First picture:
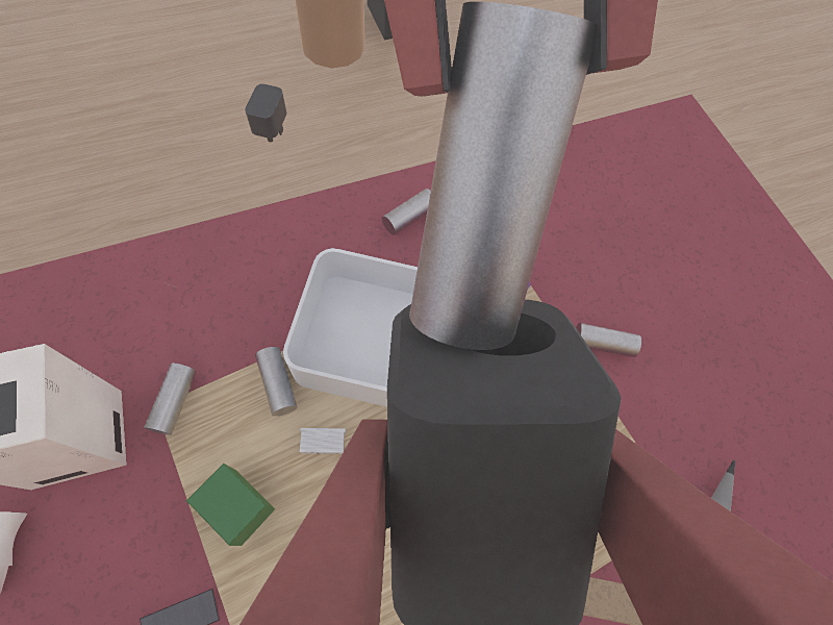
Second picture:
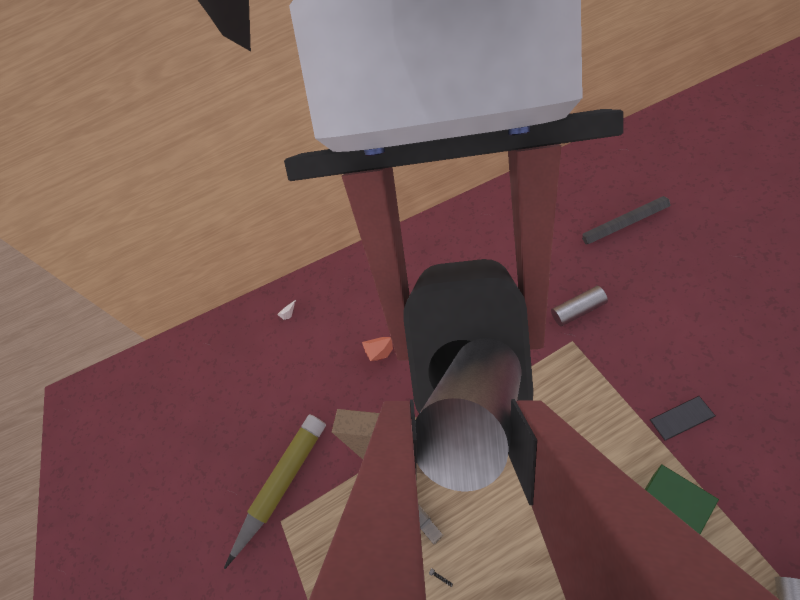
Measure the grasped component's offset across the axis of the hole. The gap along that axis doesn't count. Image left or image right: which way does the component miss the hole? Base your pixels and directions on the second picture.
Image right
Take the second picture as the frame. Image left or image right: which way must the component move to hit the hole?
Image left
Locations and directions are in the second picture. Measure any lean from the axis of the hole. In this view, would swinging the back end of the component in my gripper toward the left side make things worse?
Yes
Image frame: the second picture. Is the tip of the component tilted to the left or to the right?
The tip is tilted to the right.
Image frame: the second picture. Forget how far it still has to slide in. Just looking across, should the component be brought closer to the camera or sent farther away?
farther away
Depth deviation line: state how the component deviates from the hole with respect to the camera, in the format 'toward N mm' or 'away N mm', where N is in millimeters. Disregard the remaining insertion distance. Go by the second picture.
toward 1 mm
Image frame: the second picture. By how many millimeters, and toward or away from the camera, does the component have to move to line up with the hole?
1 mm away from the camera.
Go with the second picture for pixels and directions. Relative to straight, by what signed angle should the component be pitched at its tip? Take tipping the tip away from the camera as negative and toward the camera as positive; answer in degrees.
+3°
